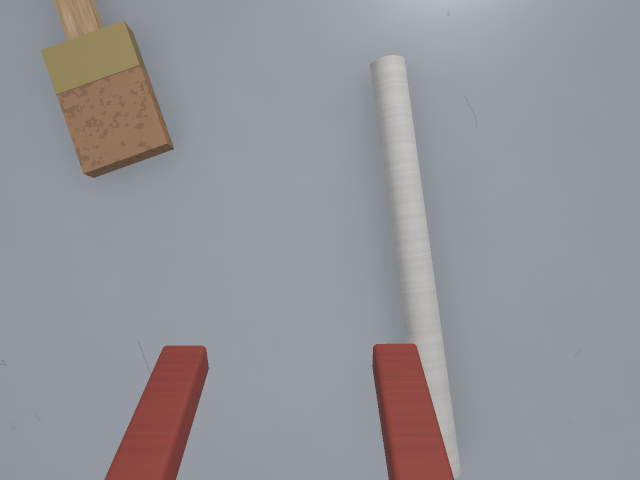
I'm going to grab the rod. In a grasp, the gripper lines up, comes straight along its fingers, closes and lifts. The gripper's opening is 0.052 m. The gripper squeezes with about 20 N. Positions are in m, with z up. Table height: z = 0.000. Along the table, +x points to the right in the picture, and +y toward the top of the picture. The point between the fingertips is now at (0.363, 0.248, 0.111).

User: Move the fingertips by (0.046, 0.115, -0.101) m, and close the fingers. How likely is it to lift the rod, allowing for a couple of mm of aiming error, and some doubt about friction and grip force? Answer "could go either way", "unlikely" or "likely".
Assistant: likely
